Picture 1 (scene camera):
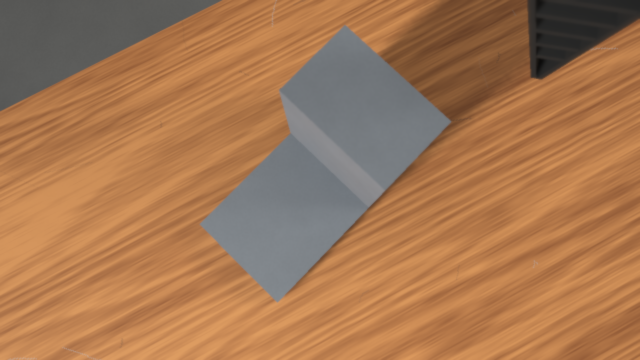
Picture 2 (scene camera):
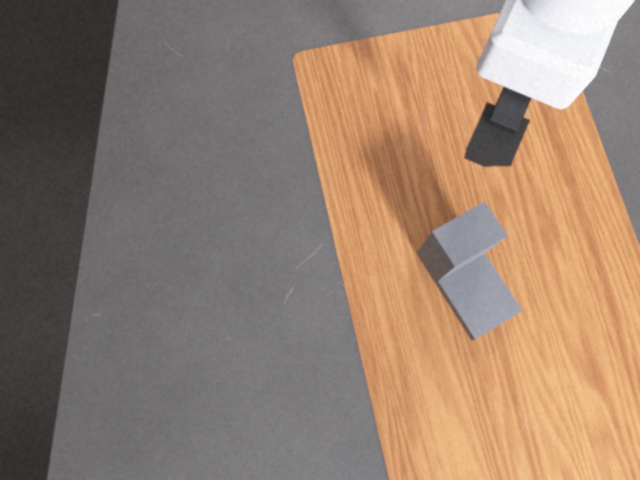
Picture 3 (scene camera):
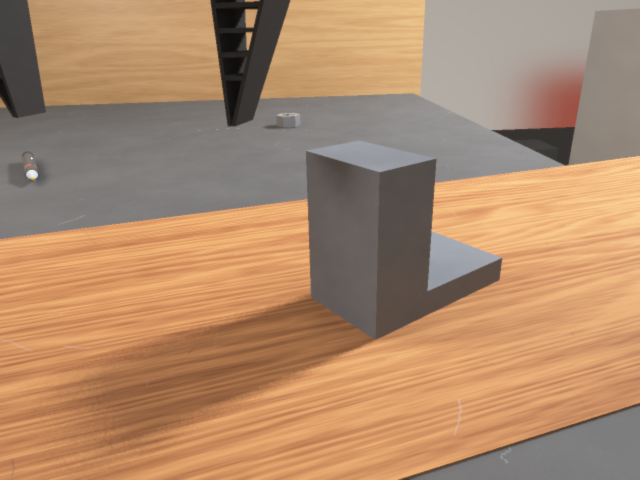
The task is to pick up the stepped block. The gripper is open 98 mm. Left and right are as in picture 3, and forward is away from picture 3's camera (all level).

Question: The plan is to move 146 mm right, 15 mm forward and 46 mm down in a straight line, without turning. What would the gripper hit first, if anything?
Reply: The stepped block
